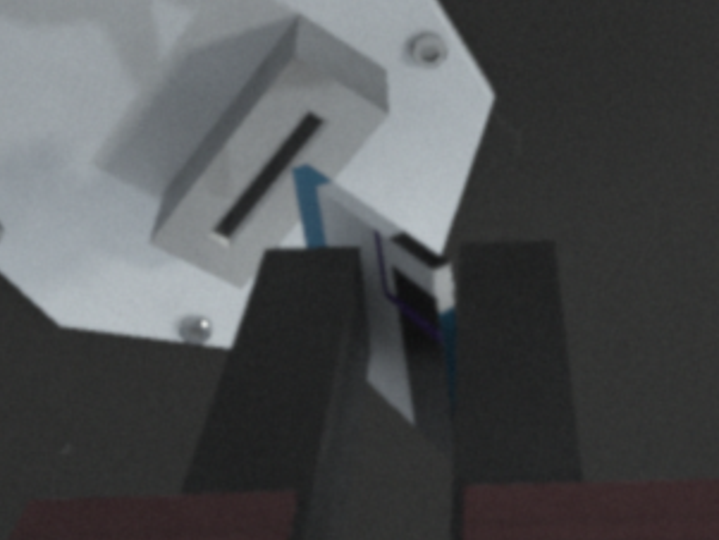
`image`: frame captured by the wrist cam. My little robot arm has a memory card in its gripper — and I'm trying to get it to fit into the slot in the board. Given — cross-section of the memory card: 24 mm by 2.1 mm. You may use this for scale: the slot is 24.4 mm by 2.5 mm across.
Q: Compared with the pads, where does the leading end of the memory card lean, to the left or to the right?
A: left

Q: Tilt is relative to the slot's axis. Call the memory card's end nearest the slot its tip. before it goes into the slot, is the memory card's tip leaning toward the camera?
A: no

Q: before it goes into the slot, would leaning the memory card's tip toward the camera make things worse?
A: no

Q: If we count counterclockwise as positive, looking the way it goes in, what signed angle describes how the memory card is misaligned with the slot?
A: 41°

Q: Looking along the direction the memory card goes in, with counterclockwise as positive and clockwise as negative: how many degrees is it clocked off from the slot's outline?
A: 41°

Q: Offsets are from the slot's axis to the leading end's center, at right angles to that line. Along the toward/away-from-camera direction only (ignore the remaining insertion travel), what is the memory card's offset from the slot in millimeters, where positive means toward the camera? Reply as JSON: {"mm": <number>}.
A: {"mm": 2.2}

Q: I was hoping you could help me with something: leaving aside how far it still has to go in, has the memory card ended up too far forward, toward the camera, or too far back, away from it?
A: forward

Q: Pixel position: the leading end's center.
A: x=314, y=252

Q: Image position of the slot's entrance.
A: x=266, y=180

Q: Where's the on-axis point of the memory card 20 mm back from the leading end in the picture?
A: x=394, y=319

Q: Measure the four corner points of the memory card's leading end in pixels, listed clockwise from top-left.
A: x=290, y=168, x=306, y=162, x=335, y=328, x=321, y=335

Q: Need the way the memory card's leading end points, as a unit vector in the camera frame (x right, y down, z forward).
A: [-0.59, -0.28, 0.76]

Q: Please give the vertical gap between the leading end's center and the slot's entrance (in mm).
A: 18.4

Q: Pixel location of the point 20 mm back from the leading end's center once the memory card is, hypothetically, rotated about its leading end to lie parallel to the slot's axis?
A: x=307, y=365

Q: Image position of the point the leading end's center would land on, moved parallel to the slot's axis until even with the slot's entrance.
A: x=318, y=172
